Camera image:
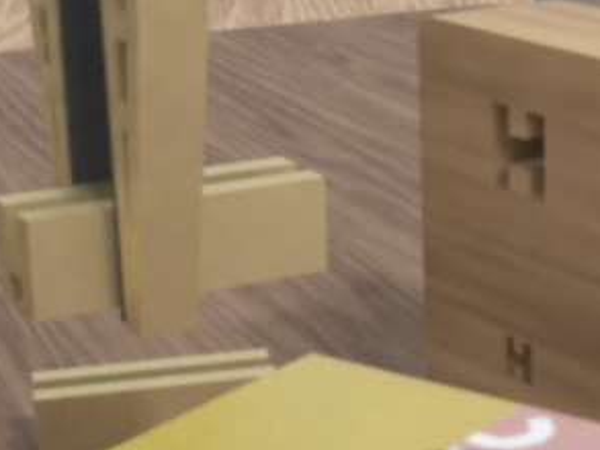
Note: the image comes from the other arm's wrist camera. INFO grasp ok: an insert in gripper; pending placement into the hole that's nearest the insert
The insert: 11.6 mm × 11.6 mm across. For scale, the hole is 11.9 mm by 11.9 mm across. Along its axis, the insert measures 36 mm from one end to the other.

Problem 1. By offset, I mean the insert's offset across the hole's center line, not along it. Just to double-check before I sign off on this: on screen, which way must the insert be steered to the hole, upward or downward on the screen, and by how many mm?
Upward, 2 mm
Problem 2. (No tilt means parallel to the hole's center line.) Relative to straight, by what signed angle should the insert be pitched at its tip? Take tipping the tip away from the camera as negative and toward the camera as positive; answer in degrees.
-3°
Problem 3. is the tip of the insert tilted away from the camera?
no
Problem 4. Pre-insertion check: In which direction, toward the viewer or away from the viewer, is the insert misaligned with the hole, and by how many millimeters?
Toward the viewer, 2 mm
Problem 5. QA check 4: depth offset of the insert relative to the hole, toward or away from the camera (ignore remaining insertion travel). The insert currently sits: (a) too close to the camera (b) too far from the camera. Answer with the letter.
a
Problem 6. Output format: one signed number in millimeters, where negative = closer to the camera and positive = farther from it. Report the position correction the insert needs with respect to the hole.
2
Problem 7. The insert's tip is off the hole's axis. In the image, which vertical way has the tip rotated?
Down
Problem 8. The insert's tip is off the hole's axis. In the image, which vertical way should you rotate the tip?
Up
